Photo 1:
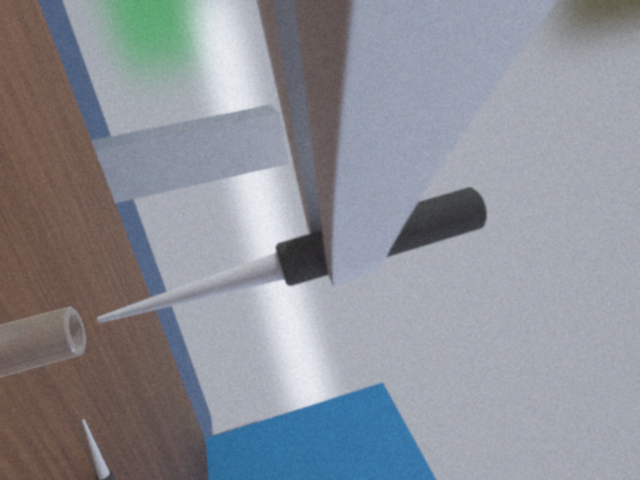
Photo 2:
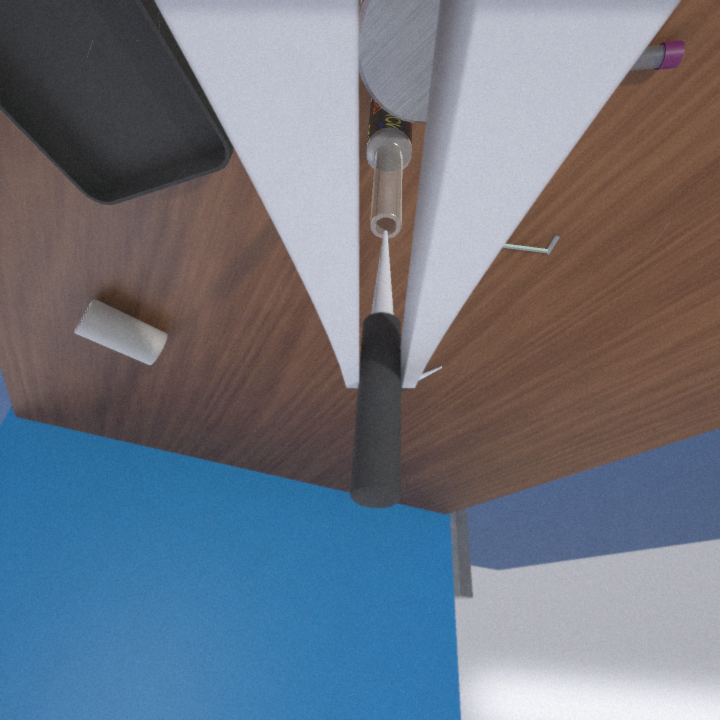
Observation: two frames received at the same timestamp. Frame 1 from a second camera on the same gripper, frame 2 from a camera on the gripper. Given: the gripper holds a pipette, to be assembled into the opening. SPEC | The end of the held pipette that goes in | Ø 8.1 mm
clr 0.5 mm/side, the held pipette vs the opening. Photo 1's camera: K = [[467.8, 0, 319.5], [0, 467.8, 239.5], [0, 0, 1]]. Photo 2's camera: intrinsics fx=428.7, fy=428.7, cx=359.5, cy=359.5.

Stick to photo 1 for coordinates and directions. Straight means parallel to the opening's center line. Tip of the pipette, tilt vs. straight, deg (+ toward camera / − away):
-3.1°
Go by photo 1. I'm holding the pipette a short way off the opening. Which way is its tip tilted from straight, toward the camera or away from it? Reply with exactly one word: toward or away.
away
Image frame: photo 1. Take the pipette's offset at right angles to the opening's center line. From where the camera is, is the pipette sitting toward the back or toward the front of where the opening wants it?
front
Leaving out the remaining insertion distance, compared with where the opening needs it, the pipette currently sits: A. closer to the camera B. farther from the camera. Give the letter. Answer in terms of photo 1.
A
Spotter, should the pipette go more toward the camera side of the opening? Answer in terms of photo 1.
No
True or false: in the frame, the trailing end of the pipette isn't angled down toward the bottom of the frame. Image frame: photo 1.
True
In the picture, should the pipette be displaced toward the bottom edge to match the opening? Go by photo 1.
Yes
